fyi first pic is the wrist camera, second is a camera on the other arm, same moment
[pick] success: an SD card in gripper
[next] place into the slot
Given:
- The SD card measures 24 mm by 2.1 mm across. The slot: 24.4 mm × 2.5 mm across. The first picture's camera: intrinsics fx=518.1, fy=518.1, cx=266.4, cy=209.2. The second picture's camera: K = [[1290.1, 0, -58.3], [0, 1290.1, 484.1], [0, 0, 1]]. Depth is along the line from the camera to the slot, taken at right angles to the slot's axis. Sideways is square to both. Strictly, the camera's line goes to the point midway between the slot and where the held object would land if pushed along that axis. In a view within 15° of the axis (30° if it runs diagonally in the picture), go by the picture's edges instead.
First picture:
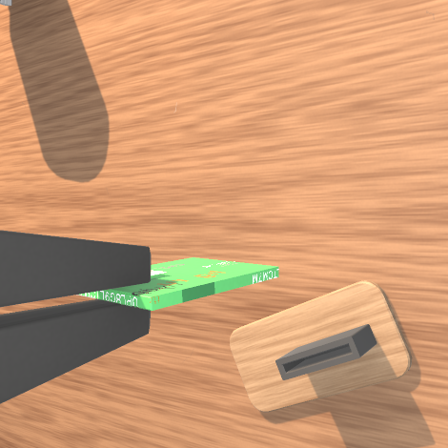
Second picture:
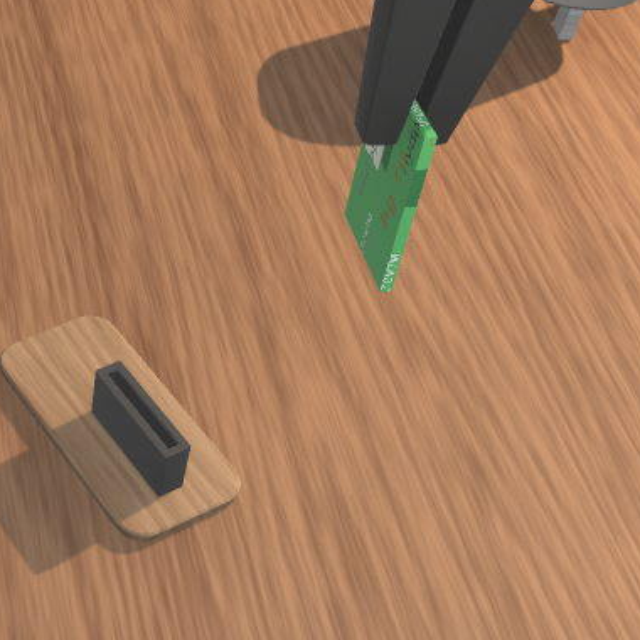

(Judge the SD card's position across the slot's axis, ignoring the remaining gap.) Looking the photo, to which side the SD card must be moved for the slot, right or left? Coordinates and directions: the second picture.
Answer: Left
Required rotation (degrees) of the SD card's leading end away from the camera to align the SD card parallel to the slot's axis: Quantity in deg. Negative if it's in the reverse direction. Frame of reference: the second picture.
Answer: +6
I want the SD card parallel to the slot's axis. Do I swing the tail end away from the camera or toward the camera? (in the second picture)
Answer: toward
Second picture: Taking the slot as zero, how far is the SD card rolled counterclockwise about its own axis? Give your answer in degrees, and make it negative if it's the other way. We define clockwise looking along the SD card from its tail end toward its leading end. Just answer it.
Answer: -24
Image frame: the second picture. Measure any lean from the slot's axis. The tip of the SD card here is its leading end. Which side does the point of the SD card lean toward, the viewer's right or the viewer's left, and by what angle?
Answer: The viewer's right, 2°
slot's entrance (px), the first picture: [315, 359]
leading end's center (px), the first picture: [233, 266]
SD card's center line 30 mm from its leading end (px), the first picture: [113, 292]
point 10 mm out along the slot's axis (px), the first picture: [299, 370]
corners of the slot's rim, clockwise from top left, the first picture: [282, 365], [348, 344], [351, 352], [285, 372]
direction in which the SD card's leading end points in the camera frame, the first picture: [0.62, -0.06, 0.79]
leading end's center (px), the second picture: [366, 252]
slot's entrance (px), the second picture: [142, 407]
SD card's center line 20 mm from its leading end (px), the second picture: [392, 159]
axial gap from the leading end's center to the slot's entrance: 0.0480 m
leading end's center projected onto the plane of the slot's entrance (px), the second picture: [313, 418]
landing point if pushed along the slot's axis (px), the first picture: [330, 239]
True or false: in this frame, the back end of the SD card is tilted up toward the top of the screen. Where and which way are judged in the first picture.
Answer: True
